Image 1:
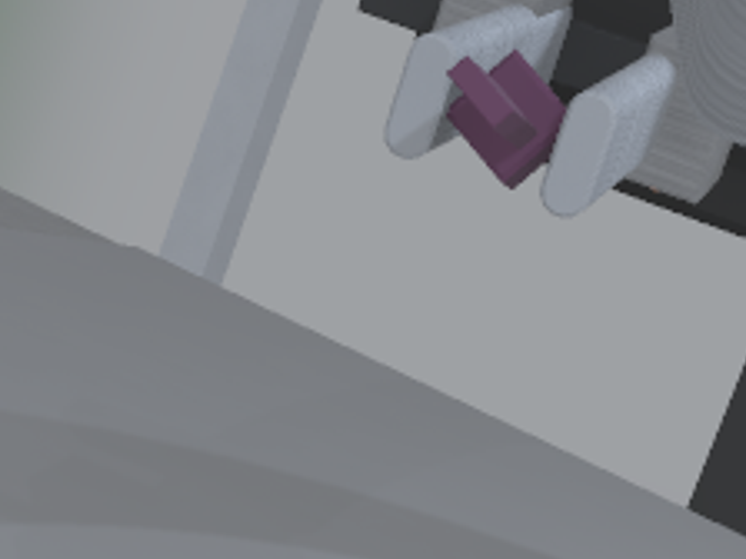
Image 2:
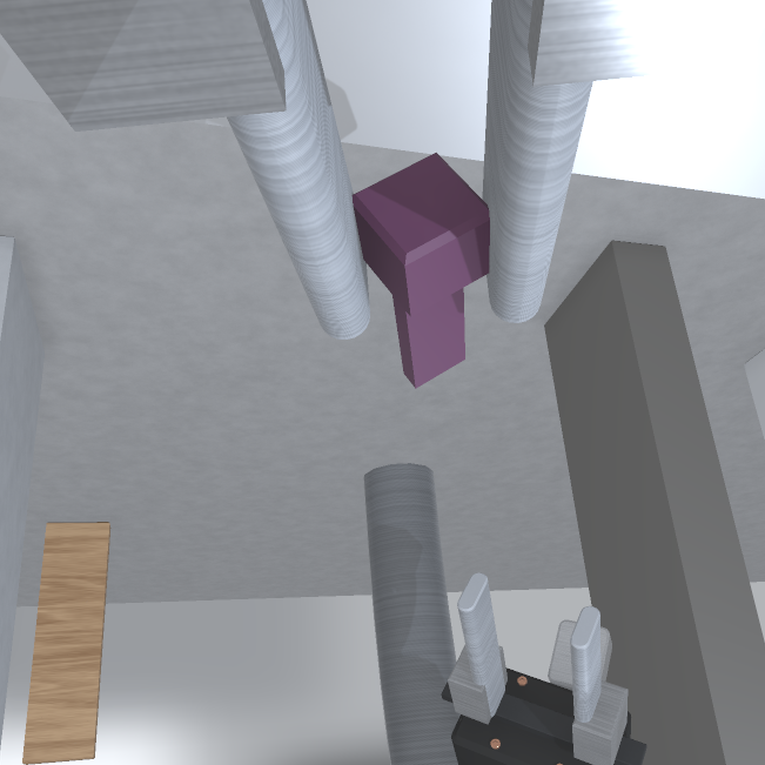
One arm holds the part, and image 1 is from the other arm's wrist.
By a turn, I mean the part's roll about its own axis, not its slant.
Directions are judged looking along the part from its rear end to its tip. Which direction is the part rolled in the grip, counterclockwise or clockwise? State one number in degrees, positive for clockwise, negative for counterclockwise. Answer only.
-29

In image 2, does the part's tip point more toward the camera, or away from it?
Away

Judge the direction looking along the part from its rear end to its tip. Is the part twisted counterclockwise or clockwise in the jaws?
Counterclockwise

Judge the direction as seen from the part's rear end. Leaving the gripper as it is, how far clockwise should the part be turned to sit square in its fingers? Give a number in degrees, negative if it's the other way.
29

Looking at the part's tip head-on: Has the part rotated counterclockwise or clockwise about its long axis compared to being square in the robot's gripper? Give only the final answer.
Clockwise
